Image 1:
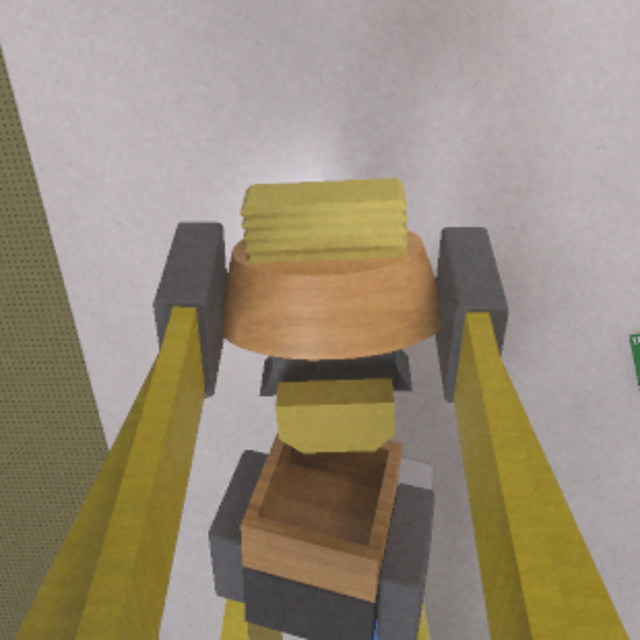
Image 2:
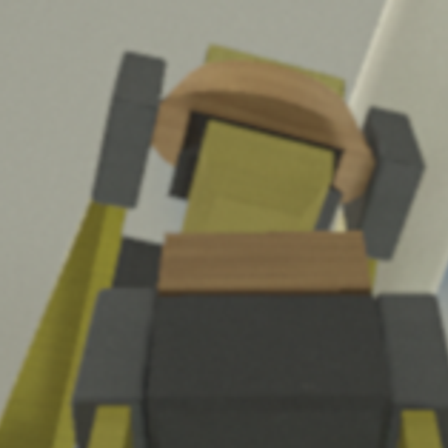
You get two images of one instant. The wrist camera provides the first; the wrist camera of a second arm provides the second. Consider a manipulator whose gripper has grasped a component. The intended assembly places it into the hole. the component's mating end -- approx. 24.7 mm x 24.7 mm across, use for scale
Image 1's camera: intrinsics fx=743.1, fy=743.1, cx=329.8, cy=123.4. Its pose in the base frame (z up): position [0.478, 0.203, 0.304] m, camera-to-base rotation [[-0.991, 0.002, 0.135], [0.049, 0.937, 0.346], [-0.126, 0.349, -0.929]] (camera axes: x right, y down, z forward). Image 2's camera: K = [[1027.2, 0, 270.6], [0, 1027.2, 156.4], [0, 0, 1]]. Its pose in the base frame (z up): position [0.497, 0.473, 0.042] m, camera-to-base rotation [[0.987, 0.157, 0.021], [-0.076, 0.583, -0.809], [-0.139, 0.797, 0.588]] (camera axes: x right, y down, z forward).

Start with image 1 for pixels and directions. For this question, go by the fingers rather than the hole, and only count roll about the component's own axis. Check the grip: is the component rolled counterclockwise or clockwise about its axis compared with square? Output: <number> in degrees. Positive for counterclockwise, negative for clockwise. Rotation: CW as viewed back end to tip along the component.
0
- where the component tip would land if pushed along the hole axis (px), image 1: (336, 481)
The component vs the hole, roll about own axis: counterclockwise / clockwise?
counterclockwise
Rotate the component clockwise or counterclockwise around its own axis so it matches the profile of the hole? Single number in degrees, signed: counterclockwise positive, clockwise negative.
-14
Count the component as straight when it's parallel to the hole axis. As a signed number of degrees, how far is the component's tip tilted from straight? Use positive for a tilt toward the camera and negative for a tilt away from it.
+5°
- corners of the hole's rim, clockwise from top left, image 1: (290, 426), (389, 450), (368, 546), (256, 516)
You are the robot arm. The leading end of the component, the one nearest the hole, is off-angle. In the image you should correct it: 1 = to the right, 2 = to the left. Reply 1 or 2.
2
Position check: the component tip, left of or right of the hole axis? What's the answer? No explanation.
right
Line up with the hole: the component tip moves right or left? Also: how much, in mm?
2.5 mm left
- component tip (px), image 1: (339, 424)
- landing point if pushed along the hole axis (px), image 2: (248, 305)
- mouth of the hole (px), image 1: (326, 481)
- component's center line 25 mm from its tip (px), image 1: (333, 336)
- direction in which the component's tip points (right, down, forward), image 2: [-0.08, 0.56, -0.82]
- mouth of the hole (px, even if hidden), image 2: (262, 309)
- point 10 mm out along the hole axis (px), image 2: (261, 274)
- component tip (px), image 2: (247, 240)
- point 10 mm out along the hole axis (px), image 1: (327, 453)
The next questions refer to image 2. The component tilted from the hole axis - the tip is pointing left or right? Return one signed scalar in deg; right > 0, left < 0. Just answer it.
-6
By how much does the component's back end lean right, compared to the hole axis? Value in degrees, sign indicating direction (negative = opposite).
6
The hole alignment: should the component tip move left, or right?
right
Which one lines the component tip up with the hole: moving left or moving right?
right
